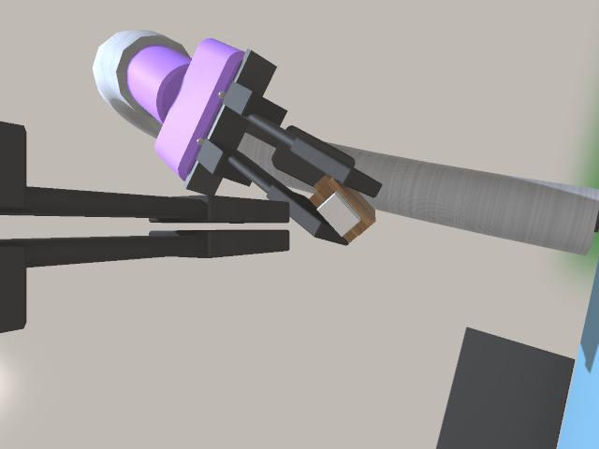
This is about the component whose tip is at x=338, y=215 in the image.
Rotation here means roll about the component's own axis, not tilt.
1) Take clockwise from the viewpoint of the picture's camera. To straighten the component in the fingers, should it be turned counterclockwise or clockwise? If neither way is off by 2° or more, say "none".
Counterclockwise

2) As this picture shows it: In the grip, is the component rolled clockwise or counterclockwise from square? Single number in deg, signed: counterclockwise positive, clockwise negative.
-19

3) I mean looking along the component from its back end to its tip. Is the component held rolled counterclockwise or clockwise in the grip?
Counterclockwise

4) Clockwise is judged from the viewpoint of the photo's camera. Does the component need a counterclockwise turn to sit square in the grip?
Yes
